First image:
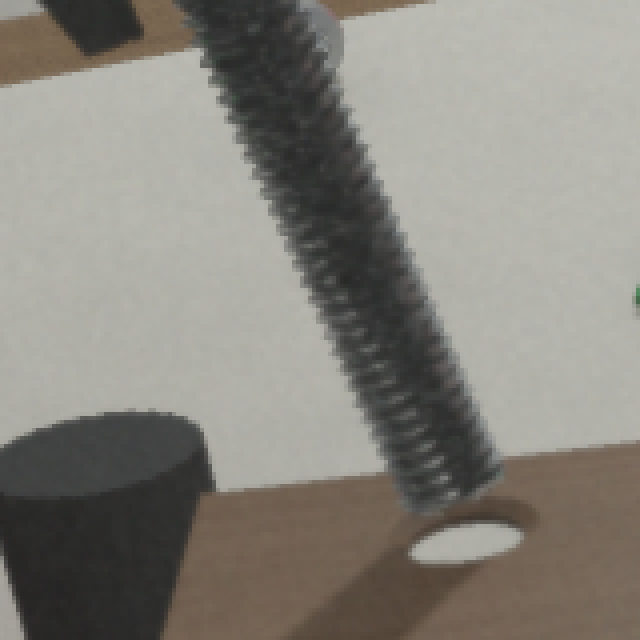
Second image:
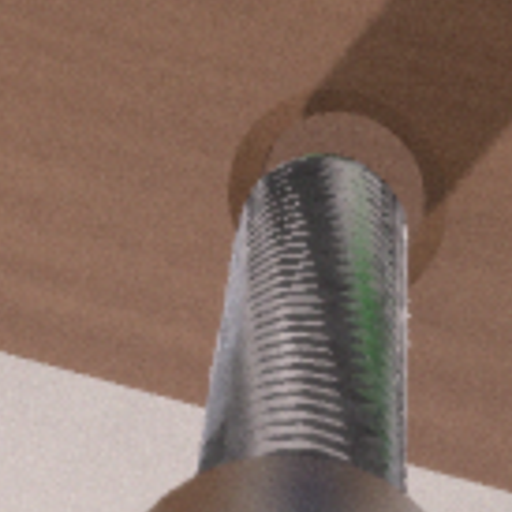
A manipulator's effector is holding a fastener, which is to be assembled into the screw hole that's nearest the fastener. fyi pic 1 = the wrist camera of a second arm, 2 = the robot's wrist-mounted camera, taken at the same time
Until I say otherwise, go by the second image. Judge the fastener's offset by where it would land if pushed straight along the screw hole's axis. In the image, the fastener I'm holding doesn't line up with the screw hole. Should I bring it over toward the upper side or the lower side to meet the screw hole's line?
upper
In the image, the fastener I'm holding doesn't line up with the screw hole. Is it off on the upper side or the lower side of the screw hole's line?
lower
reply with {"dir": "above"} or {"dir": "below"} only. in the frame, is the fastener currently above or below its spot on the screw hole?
{"dir": "below"}
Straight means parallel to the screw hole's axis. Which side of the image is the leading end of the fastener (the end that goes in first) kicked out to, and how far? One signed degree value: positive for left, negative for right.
11.9°
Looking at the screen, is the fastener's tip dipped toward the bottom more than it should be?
No
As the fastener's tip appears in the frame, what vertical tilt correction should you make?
Tip tilted down
